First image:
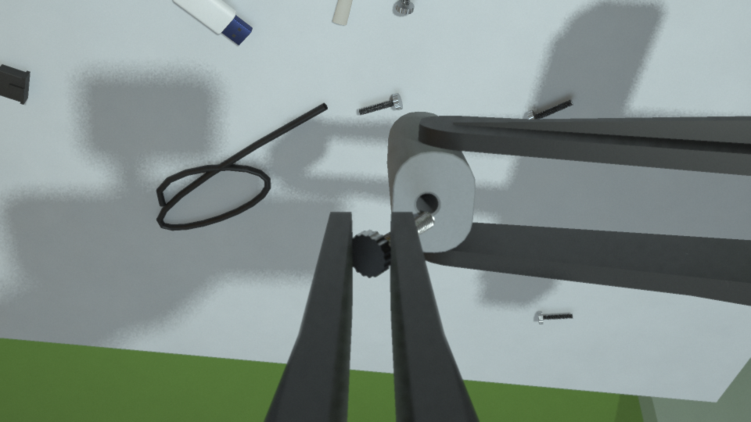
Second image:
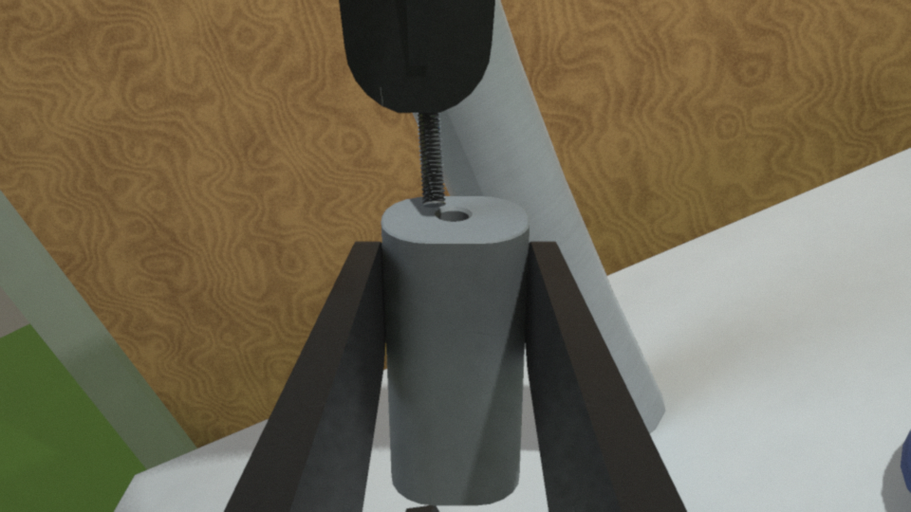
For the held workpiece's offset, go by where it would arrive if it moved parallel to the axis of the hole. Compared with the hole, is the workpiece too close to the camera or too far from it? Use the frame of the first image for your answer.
Too far

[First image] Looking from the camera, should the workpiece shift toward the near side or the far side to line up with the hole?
Near side

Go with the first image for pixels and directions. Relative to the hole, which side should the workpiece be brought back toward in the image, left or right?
Right

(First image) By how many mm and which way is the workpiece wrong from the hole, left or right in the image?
1 mm left

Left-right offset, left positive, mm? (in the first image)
1 mm

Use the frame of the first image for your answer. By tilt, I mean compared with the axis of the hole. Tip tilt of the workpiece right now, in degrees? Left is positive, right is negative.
-34°
